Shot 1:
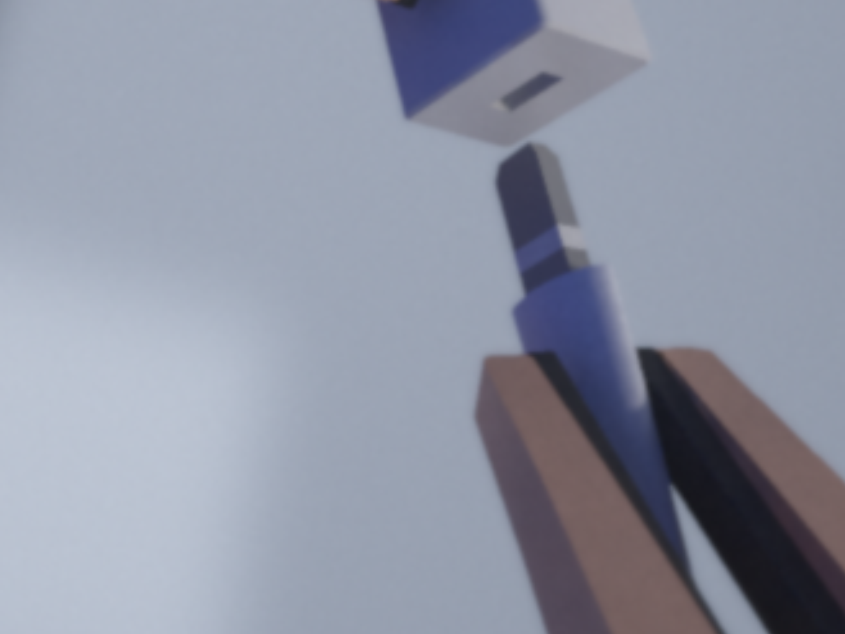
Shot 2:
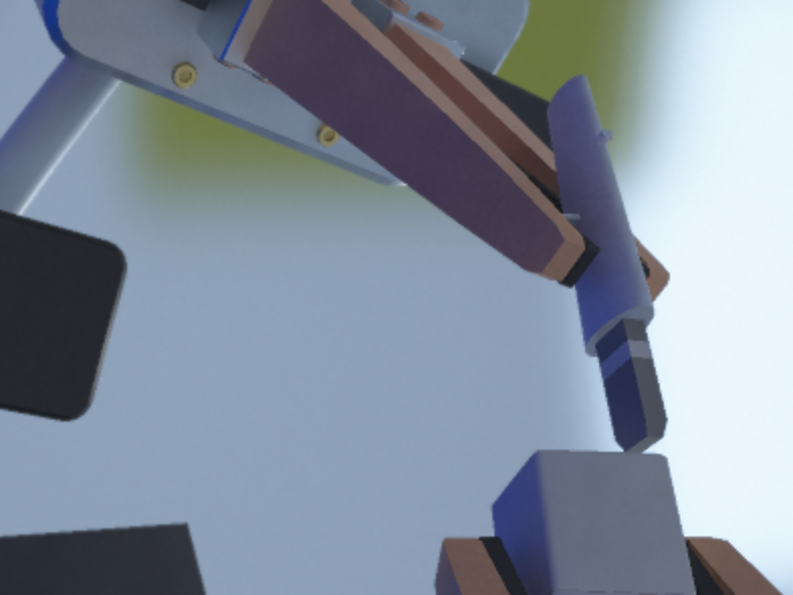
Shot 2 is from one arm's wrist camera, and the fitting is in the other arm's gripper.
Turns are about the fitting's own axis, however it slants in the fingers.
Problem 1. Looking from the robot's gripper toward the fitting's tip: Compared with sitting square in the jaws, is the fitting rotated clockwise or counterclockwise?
clockwise
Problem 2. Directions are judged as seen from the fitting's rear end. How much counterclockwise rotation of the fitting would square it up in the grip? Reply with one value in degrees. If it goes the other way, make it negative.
+21
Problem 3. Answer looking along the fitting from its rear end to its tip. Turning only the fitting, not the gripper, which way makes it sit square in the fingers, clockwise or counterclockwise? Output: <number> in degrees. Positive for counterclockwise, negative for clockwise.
+21
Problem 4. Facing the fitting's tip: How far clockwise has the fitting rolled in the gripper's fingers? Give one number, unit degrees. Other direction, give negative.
-21
